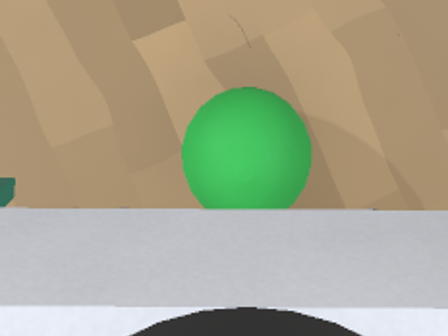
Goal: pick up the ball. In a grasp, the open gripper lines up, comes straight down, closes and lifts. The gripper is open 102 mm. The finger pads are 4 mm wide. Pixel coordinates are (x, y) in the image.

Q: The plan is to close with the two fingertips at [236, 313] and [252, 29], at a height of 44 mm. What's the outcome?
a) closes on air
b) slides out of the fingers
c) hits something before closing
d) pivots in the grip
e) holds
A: b
